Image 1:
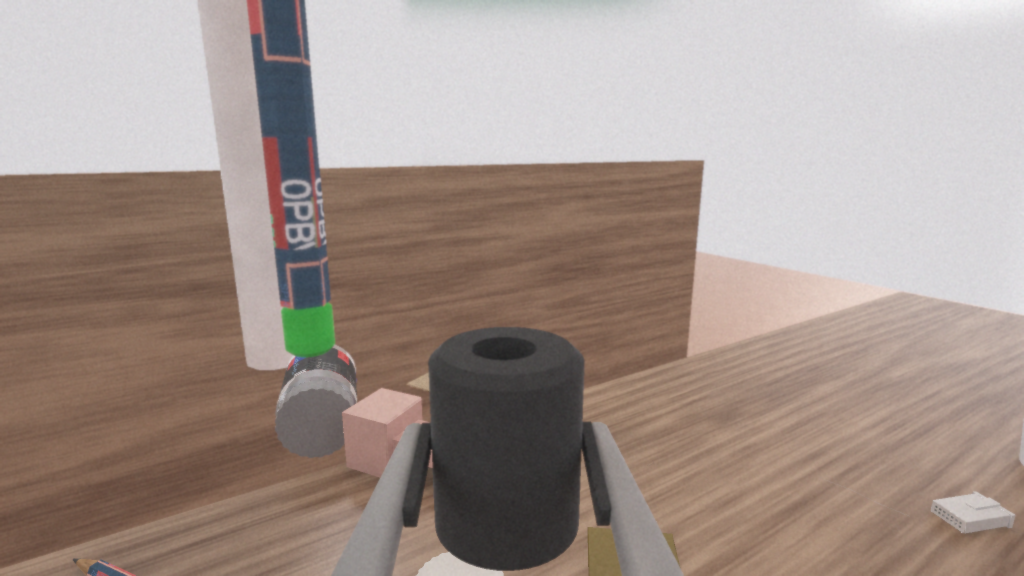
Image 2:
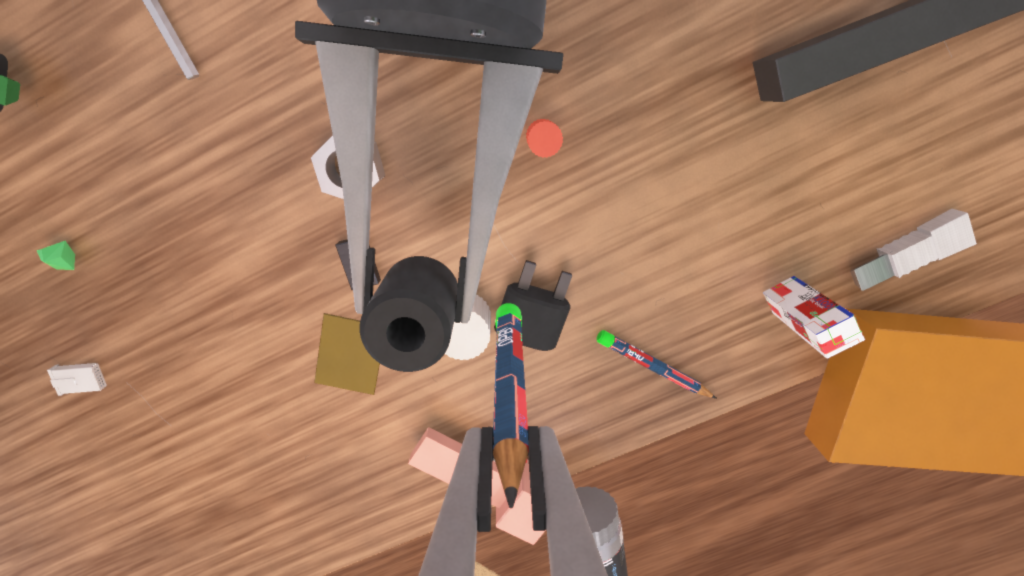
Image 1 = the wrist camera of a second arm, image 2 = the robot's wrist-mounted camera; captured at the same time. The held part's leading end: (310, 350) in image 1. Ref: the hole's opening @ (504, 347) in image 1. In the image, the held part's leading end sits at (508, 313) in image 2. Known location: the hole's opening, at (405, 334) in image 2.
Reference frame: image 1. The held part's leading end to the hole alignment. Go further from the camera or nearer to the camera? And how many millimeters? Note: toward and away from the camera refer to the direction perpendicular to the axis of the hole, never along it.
further, 7.5 mm

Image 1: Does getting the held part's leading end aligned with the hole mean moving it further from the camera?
yes

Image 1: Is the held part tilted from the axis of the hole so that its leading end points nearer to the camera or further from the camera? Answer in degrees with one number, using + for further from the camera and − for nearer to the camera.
0
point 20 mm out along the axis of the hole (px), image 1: (503, 255)
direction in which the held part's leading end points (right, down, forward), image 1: [0.00, 0.97, 0.25]
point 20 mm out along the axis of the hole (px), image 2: (395, 361)
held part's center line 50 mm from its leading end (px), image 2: (509, 389)
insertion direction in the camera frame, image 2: [-0.01, -0.35, 0.94]
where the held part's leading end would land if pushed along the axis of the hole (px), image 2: (508, 308)
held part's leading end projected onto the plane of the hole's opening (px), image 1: (313, 375)

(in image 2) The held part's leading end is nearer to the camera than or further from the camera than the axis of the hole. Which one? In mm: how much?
nearer, 17.7 mm

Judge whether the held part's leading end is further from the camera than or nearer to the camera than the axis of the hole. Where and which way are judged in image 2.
nearer
